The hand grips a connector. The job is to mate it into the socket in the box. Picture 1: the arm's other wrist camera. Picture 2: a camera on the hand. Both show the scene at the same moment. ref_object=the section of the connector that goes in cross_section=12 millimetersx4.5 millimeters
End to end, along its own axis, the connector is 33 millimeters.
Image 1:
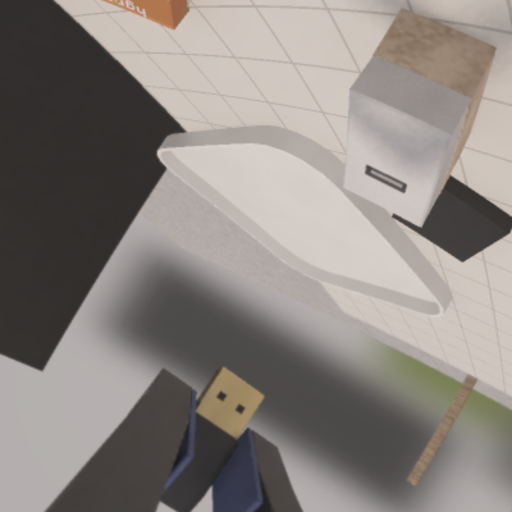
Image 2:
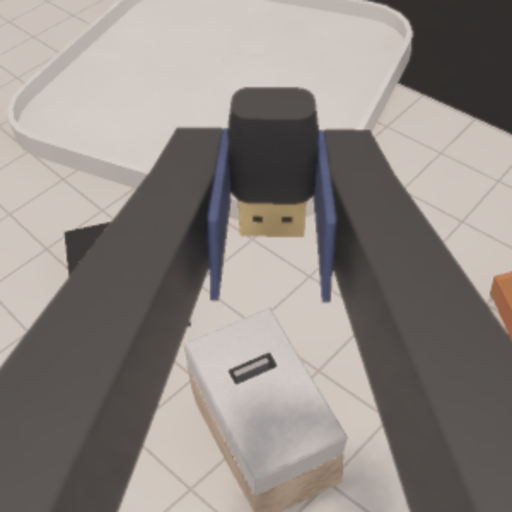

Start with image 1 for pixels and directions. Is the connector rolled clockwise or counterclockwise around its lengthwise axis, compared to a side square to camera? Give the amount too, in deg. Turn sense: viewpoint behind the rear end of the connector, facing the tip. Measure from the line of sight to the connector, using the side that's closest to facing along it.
clockwise, 15°
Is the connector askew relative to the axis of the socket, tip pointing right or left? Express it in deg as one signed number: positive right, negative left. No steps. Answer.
0
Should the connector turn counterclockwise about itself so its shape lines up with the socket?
yes
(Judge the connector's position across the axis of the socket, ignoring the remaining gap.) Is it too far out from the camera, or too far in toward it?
Too far in toward the camera, 4 mm.
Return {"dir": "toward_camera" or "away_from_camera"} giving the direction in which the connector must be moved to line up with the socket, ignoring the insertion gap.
{"dir": "away_from_camera"}
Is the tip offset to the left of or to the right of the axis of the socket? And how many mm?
left, 3 mm
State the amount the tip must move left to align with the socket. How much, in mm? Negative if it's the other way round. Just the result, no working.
-3
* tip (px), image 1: [241, 381]
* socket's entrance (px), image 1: [385, 179]
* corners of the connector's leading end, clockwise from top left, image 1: [218, 366], [223, 366], [265, 396], [258, 395]
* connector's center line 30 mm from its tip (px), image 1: [169, 490]
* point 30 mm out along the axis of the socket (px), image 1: [334, 263]
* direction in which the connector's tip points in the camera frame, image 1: [0.55, -0.83, 0.09]
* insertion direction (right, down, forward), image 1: [0.56, -0.83, 0.09]
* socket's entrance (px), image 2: [252, 368]
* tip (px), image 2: [272, 227]
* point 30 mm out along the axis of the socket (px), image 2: [251, 313]
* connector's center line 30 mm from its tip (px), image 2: [273, 115]
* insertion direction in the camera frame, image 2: [0.02, 0.72, 0.69]
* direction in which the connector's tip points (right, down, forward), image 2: [0.02, 0.72, 0.69]
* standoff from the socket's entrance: 69 mm
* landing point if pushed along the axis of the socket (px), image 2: [269, 378]
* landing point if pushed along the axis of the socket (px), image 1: [379, 165]
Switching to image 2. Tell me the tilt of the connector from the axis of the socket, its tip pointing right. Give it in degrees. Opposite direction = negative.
0
